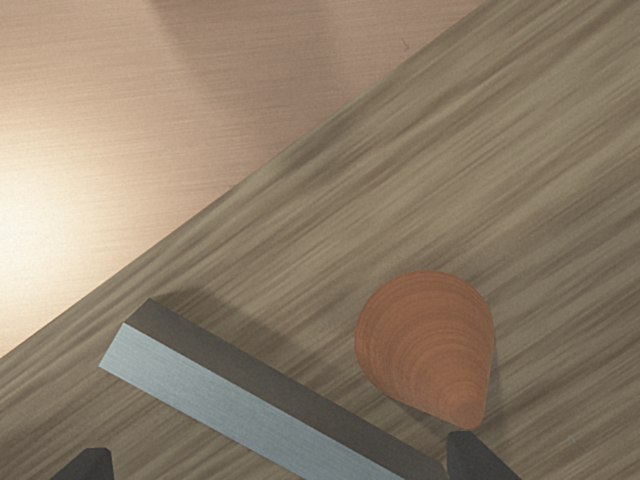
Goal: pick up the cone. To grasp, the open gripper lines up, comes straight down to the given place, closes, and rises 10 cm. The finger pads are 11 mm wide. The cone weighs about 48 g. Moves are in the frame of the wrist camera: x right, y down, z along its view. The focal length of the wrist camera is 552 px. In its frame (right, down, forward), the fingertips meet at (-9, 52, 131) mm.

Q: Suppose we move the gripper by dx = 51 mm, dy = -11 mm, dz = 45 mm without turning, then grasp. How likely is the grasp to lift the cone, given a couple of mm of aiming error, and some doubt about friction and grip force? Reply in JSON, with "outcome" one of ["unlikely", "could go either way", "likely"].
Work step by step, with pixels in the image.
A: Open fingertips: (326, 372) and (572, 361)
Their height above the table: 35 mm
Way in: clear.
The fingers overlap it by 25 mm from their tips.
Width at the pads: 26 mm
Once gripped, the pads press on it about 20° from head-on.
Weight: about 48 g
Center of mass: (434, 356), 3 mm horizontally from the middle of where it's gripped
The pads can hold that.
Answer: {"outcome": "likely"}
